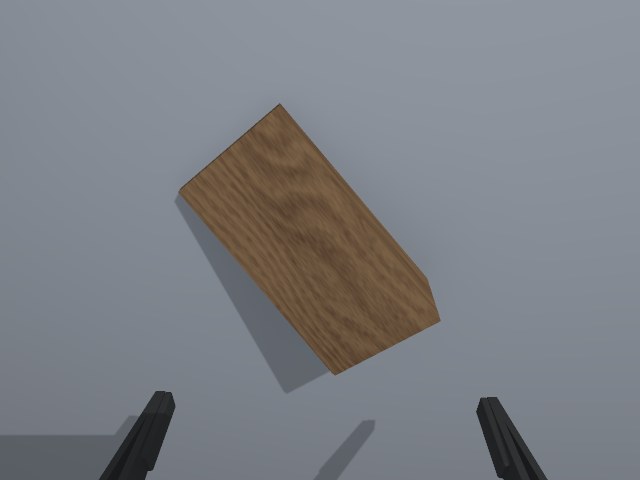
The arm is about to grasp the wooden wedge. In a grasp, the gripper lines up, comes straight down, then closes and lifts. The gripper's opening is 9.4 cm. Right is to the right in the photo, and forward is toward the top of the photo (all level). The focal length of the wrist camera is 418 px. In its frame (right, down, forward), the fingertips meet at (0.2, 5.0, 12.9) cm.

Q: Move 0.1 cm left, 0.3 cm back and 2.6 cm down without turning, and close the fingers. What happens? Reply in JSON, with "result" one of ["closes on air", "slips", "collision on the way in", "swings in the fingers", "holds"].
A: {"result": "slips"}
